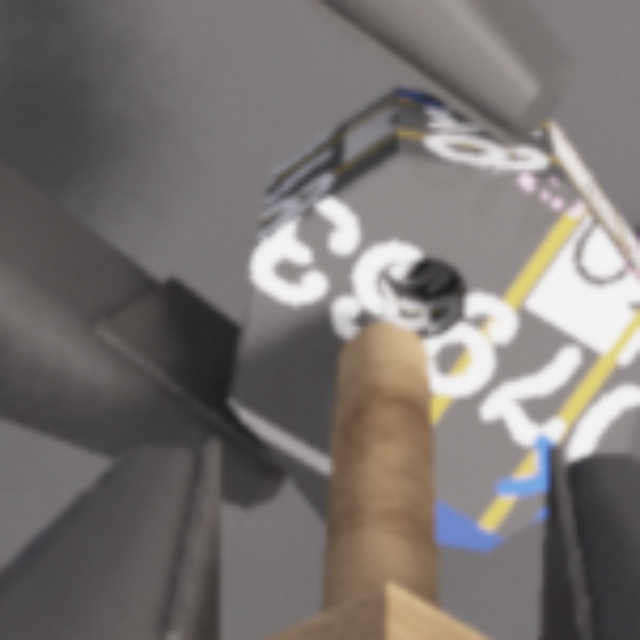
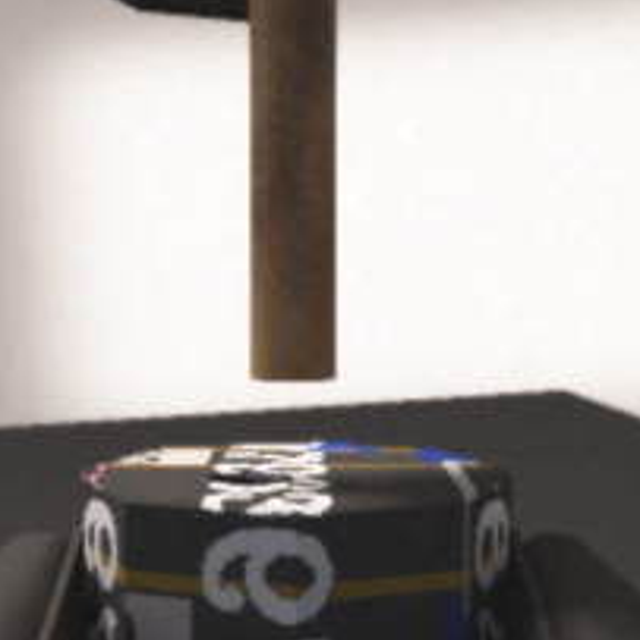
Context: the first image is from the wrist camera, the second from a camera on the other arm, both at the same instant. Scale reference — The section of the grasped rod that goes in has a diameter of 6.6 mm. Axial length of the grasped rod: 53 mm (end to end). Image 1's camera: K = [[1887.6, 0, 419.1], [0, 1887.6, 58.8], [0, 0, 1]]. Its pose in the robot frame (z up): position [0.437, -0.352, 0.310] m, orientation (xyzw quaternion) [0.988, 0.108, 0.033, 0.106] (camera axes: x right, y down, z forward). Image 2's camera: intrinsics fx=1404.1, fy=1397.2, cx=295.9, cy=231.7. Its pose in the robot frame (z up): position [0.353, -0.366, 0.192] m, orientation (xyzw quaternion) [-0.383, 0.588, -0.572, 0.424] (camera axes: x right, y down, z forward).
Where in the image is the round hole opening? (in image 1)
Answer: (423, 299)
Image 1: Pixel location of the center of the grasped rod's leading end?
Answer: (384, 365)
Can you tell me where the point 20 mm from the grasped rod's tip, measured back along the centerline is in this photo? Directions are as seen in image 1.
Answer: (382, 502)
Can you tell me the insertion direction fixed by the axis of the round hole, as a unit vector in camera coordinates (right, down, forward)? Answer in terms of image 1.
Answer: [-0.01, -0.27, 0.96]
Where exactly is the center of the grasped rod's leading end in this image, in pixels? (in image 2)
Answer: (293, 379)
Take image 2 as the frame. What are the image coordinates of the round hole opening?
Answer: (250, 478)
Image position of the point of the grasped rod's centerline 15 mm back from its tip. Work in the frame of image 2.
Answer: (293, 177)
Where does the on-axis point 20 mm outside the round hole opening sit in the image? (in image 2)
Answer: (251, 212)
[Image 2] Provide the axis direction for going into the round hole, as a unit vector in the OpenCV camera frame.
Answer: [0.00, 1.00, -0.02]
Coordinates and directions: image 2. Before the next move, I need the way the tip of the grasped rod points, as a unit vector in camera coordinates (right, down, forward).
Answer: [0.00, 1.00, -0.02]
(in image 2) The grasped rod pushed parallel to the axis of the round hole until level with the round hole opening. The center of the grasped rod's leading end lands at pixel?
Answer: (293, 481)
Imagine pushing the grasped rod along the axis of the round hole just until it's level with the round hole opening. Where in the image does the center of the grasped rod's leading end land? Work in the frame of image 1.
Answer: (385, 322)
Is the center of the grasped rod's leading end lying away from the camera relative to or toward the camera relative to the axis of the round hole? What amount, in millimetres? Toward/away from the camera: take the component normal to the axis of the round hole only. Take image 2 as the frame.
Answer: 1.4 mm toward
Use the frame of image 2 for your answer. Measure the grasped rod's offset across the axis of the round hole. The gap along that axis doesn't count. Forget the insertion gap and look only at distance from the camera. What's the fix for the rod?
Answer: Move it away from the camera.
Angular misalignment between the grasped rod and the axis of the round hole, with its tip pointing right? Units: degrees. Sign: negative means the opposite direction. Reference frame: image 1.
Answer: 0
